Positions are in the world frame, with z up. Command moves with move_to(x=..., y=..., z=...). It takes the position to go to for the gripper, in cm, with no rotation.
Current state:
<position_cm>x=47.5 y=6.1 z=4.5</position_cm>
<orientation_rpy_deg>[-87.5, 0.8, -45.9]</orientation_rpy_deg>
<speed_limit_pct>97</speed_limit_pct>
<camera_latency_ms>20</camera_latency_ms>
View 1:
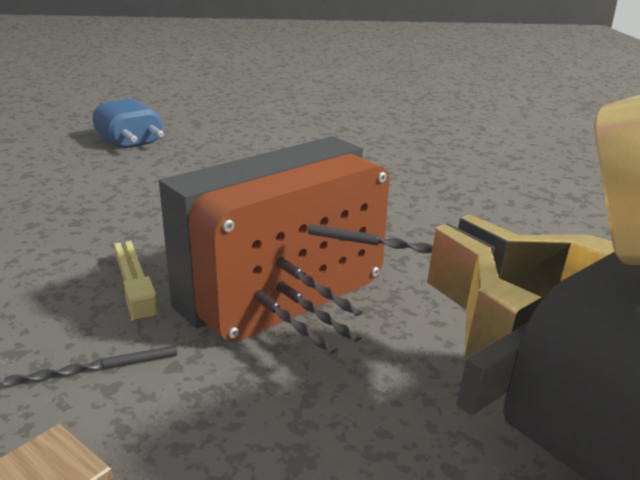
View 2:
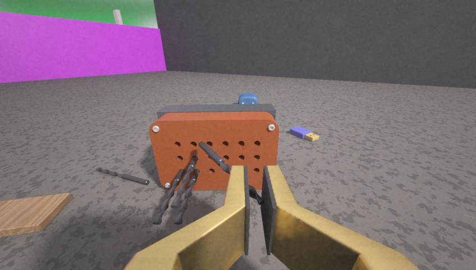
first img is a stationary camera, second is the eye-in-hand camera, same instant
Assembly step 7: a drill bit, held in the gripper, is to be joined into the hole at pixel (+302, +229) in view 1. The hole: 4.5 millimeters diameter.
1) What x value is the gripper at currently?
47.5
